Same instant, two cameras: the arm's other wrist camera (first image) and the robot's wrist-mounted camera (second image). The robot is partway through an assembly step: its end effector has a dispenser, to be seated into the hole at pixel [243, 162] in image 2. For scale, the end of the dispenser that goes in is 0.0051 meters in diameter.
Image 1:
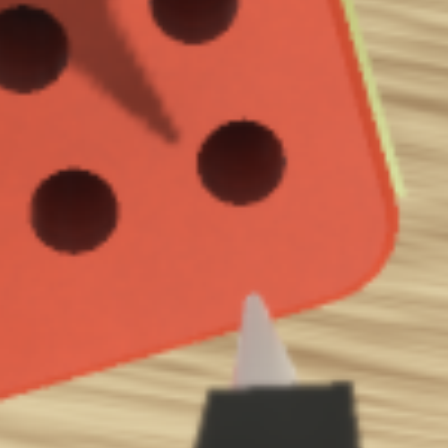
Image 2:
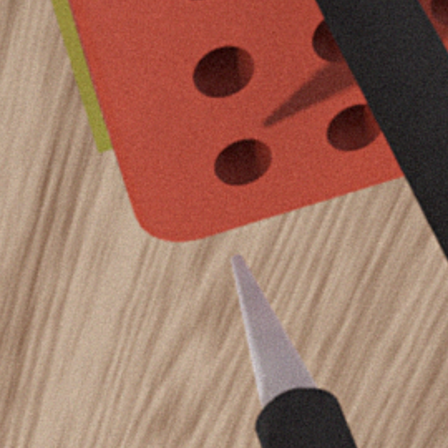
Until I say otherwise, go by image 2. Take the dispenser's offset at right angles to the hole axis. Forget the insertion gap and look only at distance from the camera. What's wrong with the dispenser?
Too close to the camera.
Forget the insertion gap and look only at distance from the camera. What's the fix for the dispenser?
Move it away from the camera.
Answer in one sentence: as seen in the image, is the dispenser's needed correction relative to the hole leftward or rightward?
Its needed correction is rightward.
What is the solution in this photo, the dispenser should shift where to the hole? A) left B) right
B
